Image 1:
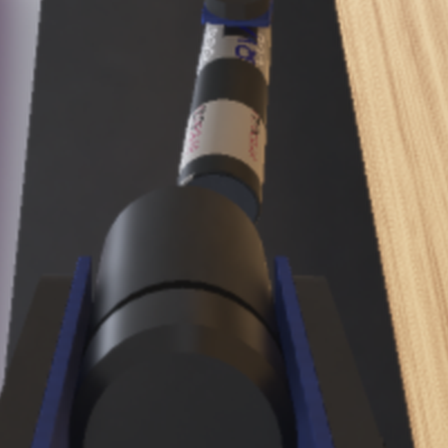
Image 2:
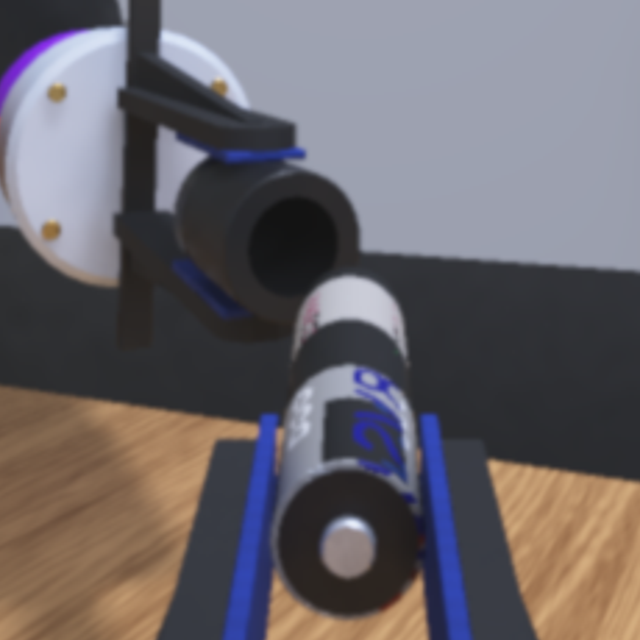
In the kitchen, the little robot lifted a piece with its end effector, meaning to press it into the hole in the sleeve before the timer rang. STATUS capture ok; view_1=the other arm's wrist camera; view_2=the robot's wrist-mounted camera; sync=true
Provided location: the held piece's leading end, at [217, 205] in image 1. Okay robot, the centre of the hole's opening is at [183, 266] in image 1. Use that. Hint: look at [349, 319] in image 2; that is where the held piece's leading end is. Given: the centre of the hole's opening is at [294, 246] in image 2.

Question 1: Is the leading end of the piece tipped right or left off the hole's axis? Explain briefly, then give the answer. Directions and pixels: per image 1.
Leading end at [217, 205]
50 mm back along its center line: [238, 30]
If it were straight, that would be at [208, 109]
The difference has a component of 32.6 px right
At about 4.53 px/mm, that's 32.6 / 4.53 = 7.2 mm
Its back end leans asin(7.2 / 50) = 8° that way, so its leading end points left
=> Left
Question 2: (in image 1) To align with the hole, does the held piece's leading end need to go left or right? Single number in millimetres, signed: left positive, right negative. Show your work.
Leading end at [217, 205], hole at [183, 266]
Gap along the axis ≈ 21.7 mm
Pushed straight in, it lands at [223, 272]
Its miss has a component of 40.3 px right
Scale that way ≈ 7.16 px/mm
Offset = 40.3 / 7.16 = 5.6 mm
=> 5.6
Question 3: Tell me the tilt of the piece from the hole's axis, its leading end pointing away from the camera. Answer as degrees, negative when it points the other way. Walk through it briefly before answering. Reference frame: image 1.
Leading end at [217, 205]
50 mm back along its center line: [238, 30]
If it were straight, that would be at [208, 109]
The difference has a component of 82.5 px closer to the camera
At about 4.55 px/mm, that's 82.5 / 4.55 = 18.1 mm
Its back end leans asin(18.1 / 50) = 21° that way, so its leading end points farther from the camera
=> 21
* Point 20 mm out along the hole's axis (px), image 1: [183, 205]
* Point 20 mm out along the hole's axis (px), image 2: [340, 273]
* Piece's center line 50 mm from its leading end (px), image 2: [348, 542]
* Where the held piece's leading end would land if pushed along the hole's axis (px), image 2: [298, 284]
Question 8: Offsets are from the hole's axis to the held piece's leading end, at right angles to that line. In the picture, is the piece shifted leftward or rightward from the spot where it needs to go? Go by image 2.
It's shifted rightward.
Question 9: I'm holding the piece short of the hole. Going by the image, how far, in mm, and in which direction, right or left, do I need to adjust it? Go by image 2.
0.8 mm, left
